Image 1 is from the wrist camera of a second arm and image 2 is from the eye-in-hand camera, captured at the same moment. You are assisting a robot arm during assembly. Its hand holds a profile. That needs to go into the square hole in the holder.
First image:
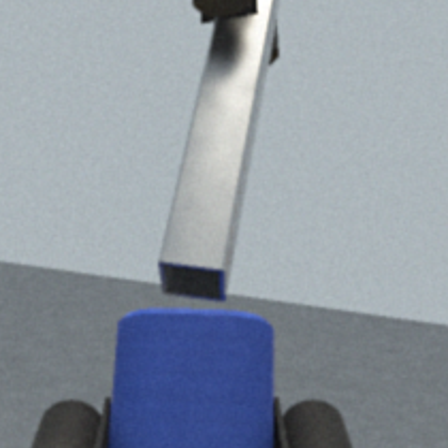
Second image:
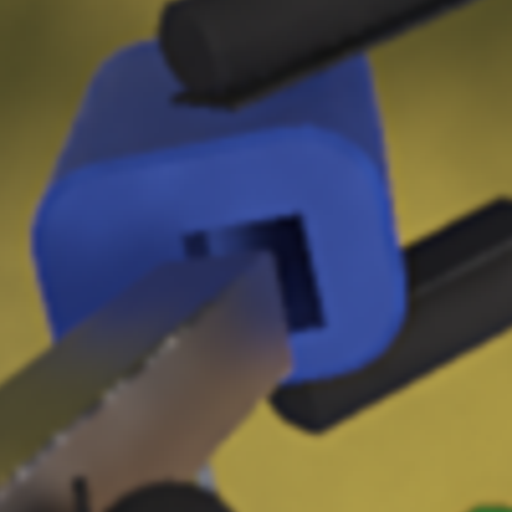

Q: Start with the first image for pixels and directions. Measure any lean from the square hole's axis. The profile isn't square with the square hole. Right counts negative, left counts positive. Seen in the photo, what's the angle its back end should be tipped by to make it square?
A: 8°

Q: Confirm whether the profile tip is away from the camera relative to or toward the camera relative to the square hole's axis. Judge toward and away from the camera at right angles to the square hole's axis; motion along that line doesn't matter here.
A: away

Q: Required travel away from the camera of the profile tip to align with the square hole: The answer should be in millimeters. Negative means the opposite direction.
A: -2.3

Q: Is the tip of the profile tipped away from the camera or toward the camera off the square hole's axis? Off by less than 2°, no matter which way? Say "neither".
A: toward
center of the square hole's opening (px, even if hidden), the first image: (188,330)
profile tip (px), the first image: (192,282)
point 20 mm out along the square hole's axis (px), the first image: (195,202)
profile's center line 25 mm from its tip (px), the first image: (219,152)
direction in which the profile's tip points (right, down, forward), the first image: [-0.17, 0.84, -0.52]
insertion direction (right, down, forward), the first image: [-0.04, 0.94, -0.34]
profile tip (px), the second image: (223,317)
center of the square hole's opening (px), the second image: (254,281)
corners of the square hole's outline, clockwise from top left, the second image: (180,234), (302,211), (327,328), (206,349)
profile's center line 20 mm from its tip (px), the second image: (149,384)
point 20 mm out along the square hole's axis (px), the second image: (248,364)
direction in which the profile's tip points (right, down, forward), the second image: [0.38, -0.12, 0.92]
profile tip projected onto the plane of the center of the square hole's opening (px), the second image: (226,285)
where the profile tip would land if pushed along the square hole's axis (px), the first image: (190,334)

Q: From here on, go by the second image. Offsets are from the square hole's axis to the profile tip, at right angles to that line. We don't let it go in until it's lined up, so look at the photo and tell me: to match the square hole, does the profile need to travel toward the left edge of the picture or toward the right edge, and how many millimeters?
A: Toward the right edge, 2.2 mm

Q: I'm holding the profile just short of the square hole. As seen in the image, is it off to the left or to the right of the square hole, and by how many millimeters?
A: To the left, 2.2 mm
